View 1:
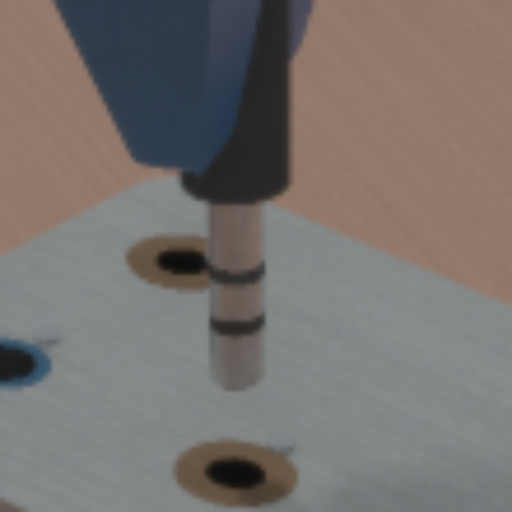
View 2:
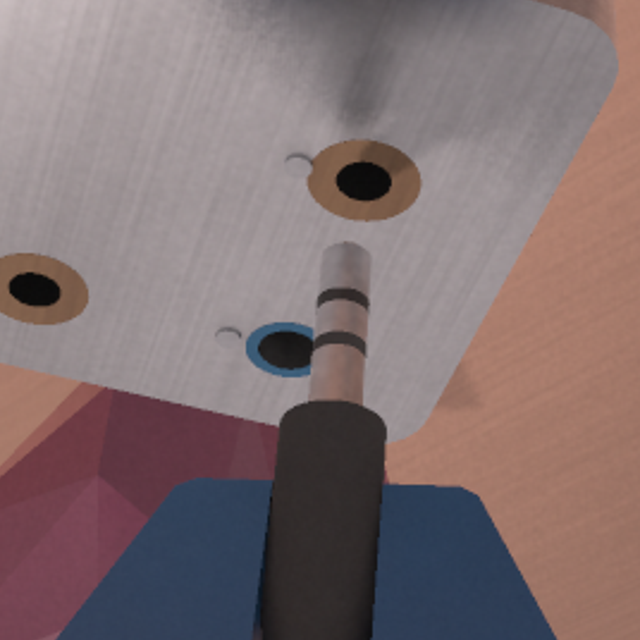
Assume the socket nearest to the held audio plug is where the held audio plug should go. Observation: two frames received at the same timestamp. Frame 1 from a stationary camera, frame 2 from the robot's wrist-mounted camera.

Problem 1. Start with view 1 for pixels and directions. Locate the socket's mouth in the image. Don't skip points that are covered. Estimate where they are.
[235, 473]

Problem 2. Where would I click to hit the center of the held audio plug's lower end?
[237, 382]

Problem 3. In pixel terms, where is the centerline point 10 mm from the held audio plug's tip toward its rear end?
[236, 240]

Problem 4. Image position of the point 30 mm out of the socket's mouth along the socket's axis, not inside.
[278, 46]

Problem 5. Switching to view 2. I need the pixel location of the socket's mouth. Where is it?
[363, 181]

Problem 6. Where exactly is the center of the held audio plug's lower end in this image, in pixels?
[347, 252]

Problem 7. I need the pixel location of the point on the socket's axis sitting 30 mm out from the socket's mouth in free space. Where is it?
[334, 541]

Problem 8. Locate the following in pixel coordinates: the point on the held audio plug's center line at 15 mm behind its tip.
[332, 442]

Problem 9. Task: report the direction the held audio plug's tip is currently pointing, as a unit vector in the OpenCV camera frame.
[0.03, -0.79, 0.62]

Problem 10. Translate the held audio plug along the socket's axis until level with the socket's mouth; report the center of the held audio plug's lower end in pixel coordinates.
[352, 188]

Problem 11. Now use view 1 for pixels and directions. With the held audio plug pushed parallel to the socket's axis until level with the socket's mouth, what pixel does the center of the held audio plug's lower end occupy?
[229, 465]

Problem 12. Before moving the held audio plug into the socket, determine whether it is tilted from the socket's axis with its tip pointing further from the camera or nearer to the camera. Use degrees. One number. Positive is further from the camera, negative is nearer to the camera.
-2

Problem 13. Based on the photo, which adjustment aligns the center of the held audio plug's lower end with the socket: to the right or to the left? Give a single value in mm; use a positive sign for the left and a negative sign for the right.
0

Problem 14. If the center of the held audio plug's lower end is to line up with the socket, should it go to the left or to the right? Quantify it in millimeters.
0 mm

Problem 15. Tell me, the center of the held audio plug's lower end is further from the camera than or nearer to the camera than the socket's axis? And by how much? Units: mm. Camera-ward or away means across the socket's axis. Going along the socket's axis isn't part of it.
1 mm further

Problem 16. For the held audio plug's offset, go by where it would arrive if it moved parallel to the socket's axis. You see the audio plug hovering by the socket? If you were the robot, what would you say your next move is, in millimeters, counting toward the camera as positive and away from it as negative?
+1 mm

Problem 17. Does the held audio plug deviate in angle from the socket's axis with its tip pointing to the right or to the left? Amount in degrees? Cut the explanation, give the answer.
5° right

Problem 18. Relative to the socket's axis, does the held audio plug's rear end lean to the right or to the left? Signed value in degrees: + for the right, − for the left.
-5
